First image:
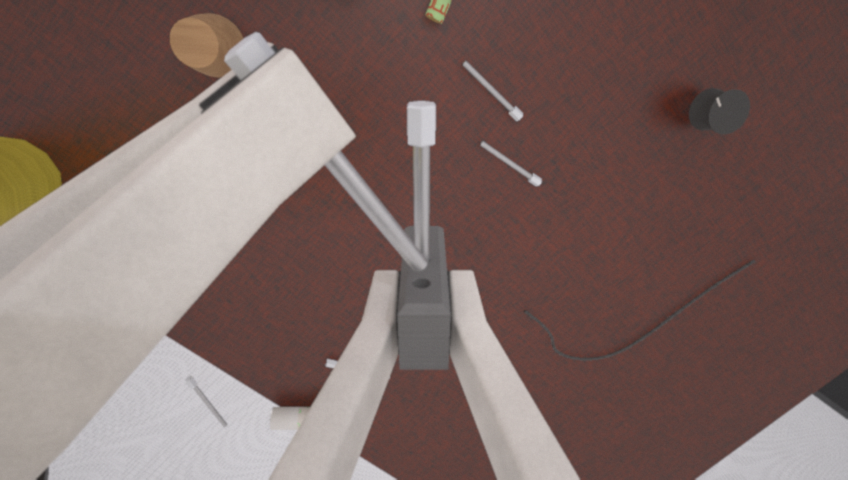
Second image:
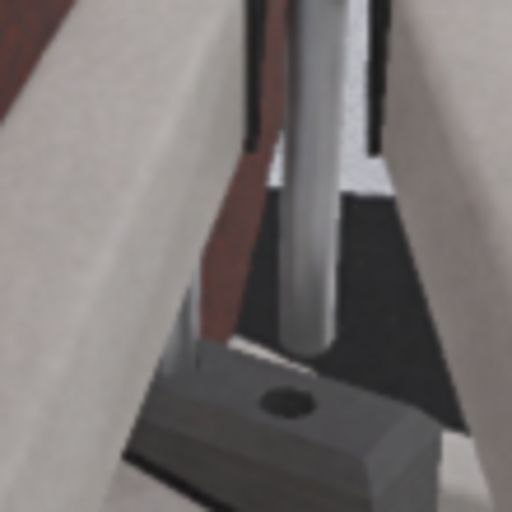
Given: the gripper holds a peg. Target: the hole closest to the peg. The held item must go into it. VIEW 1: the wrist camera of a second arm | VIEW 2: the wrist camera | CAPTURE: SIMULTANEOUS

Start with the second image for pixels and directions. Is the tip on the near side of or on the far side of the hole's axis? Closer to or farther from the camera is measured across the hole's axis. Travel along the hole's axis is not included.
near side
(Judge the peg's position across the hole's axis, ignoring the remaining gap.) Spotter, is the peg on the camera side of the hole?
Yes
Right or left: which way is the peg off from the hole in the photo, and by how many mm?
Right, 1.2 mm
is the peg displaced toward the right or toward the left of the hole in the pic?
toward the right
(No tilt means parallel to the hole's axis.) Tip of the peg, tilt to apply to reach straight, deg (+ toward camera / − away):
32°
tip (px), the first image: x=420, y=265
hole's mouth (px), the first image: x=421, y=282
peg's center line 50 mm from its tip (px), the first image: x=302, y=121
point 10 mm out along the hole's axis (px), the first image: x=421, y=252
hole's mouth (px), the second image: x=287, y=401
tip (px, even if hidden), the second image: x=305, y=335
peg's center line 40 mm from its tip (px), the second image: x=315, y=42
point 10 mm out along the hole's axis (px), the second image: x=294, y=294
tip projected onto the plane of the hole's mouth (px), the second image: x=300, y=408
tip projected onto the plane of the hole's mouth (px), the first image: x=420, y=285
